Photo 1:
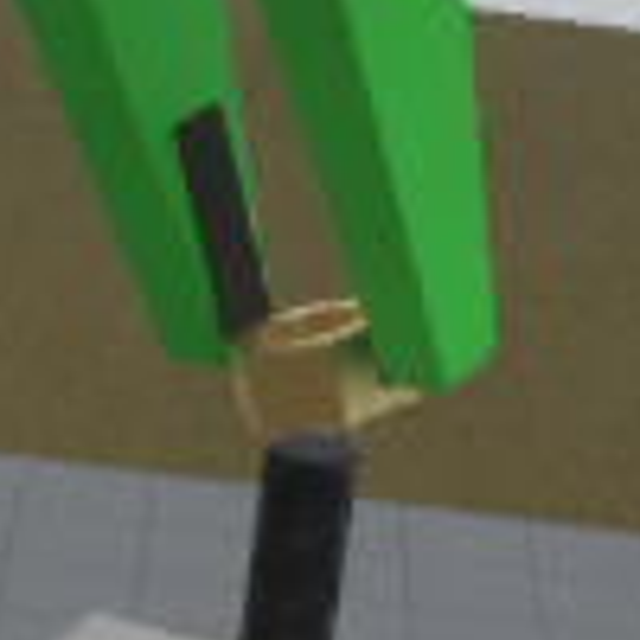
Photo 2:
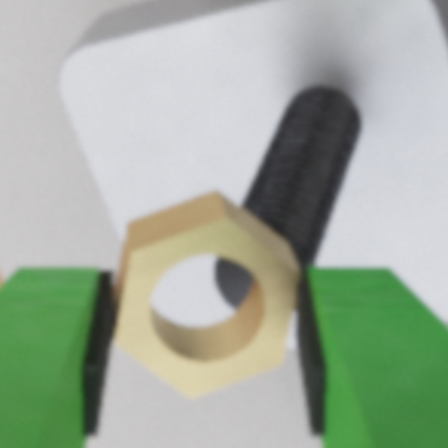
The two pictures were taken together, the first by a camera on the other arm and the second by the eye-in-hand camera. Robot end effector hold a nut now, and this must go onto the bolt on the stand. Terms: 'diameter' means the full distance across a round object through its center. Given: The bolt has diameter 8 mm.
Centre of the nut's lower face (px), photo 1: (333, 408)
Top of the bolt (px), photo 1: (313, 445)
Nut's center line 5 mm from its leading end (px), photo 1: (317, 347)
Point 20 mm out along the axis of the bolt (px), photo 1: (345, 202)
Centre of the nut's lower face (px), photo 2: (198, 274)
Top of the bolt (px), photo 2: (258, 281)
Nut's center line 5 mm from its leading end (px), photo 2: (205, 300)
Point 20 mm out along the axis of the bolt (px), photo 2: (199, 427)
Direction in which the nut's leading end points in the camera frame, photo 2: [-0.10, -0.26, 0.96]
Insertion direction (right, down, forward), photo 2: [0.24, -0.40, 0.88]
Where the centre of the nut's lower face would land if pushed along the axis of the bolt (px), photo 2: (213, 243)
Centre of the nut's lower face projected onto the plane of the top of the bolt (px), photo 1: (324, 468)
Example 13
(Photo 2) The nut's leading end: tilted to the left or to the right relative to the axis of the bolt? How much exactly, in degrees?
Left, 15 degrees
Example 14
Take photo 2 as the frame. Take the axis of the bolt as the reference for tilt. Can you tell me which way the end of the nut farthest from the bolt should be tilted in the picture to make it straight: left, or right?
Left
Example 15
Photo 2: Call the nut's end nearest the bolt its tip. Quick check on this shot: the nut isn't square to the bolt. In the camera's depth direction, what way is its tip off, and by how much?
Away from the camera, 16°
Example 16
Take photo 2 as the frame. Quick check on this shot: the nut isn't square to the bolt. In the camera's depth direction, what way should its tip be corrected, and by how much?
Toward the camera, 16°
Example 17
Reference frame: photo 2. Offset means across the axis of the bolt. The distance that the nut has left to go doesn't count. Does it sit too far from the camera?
No.
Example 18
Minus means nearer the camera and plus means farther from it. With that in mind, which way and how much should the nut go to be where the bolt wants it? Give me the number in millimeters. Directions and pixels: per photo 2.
+1.6 mm
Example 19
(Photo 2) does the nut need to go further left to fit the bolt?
no
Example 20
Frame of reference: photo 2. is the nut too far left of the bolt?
yes
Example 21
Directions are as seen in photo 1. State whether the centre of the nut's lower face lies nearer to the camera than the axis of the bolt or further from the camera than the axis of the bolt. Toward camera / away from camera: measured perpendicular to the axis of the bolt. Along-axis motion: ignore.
Nearer
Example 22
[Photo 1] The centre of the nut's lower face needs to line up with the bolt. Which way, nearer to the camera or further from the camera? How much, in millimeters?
Further, 4.7 mm
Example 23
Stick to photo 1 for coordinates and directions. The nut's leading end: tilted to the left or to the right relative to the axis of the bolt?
Right
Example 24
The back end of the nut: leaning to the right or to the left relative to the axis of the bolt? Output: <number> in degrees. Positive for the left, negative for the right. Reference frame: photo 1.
21
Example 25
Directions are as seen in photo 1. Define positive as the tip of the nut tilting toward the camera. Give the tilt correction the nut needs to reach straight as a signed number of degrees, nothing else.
-4
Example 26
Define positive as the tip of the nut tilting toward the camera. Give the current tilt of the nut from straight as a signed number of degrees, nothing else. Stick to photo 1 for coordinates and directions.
4
